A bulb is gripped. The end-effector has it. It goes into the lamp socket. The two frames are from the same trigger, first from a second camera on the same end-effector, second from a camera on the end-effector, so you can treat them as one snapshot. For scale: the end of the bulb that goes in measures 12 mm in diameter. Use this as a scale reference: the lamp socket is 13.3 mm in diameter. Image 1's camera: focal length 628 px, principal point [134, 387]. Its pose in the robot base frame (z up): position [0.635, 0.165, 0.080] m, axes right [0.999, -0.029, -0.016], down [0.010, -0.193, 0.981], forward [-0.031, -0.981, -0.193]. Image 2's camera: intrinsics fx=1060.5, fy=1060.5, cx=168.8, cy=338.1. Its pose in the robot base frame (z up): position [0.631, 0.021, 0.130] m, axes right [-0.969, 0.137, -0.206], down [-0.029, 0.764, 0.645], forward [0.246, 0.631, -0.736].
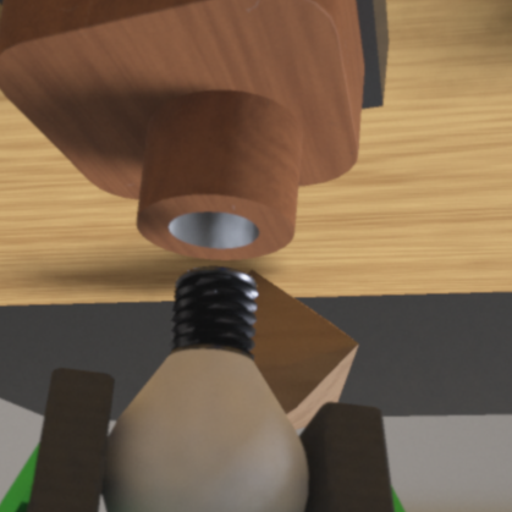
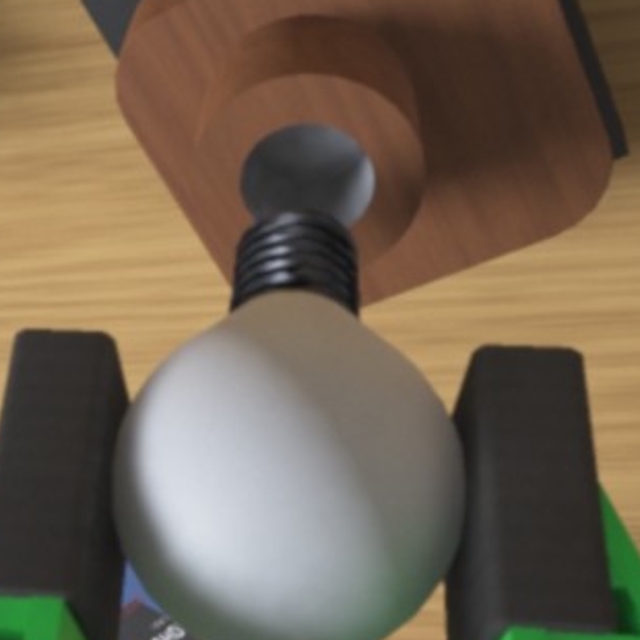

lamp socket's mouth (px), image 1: [214, 231]
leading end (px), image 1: [216, 283]
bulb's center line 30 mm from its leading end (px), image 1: [201, 495]
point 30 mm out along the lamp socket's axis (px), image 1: [193, 431]
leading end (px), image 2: [296, 254]
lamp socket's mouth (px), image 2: [306, 184]
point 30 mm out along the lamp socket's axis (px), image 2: [301, 375]
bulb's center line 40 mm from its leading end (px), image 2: [278, 628]
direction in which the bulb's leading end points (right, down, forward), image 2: [0.12, -0.70, 0.71]
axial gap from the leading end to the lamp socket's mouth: 8.8 mm
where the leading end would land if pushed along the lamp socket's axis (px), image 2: [298, 207]
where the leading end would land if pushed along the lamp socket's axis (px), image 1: [221, 224]

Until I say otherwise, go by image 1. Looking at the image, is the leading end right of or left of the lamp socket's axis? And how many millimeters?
right, 1.0 mm

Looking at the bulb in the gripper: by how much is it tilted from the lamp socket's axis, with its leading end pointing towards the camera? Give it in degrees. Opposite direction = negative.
-6

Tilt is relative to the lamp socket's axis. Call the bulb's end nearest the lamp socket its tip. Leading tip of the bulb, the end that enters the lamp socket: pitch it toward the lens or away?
Toward the lens

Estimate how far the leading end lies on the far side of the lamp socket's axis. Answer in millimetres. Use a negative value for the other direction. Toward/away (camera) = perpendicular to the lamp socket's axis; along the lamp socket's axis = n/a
-2.6

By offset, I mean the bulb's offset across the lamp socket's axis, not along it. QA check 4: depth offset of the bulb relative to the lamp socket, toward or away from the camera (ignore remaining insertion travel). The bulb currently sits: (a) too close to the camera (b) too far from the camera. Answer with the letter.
a

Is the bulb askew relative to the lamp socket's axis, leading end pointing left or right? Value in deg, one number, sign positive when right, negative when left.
-1

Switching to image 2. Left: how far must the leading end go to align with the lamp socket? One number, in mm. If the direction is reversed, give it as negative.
-0.7

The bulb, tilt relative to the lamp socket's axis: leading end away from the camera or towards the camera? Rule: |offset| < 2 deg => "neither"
towards
